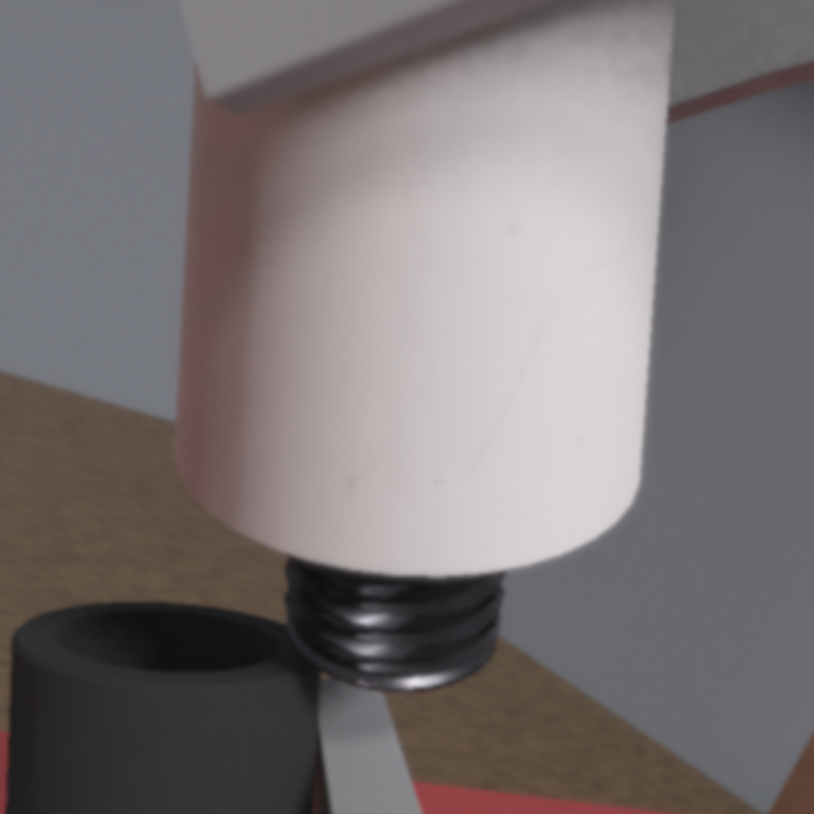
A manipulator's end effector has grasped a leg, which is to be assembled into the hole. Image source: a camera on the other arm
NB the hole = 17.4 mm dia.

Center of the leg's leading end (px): (390, 633)
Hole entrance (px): (166, 639)
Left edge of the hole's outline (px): (54, 631)
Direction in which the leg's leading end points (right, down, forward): [0.03, 0.87, 0.48]
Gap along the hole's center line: 0.3 cm
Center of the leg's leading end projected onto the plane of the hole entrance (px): (388, 668)
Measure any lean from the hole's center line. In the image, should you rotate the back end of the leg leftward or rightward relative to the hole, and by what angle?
Rightward, 2°
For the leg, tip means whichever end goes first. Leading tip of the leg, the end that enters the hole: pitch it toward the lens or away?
Toward the lens
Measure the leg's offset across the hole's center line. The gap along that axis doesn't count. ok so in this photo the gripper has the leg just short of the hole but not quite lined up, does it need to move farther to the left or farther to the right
farther to the left
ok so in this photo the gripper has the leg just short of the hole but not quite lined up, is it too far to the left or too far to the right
too far to the right
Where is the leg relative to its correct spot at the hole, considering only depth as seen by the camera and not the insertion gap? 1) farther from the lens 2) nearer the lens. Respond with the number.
2
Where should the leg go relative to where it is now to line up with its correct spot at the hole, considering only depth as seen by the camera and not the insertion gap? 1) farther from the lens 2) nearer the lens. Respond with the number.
1
